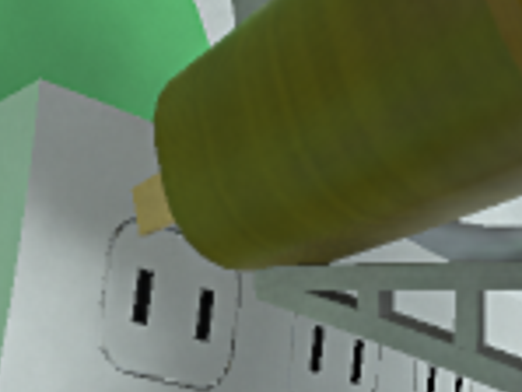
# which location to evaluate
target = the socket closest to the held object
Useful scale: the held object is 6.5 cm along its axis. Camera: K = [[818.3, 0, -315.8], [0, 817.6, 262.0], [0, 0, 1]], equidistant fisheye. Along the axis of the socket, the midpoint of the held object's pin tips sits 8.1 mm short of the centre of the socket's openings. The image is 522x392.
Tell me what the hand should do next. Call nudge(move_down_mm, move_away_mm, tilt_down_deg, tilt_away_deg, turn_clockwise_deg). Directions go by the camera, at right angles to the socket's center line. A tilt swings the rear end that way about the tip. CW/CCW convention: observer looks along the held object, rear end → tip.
nudge(12.8, 4.5, 7, 7, 15)
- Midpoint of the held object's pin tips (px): (177, 211)
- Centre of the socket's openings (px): (174, 306)
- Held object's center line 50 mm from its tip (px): (457, 62)
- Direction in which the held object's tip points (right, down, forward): [0.00, 0.20, 0.98]
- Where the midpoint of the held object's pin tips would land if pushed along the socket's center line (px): (140, 219)
